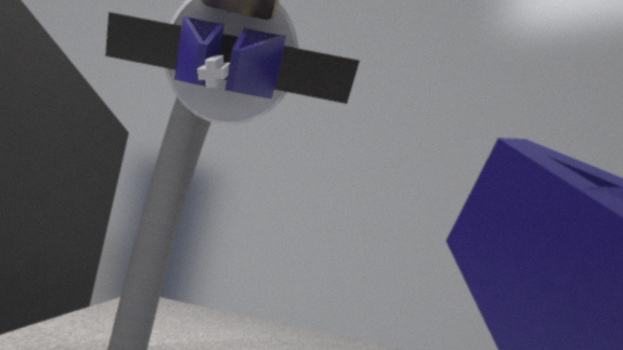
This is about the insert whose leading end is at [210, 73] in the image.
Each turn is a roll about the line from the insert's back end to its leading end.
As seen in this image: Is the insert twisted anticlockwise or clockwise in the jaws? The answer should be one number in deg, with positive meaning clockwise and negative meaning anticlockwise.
-12
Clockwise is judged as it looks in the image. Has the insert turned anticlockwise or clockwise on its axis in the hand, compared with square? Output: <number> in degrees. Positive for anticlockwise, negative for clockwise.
12
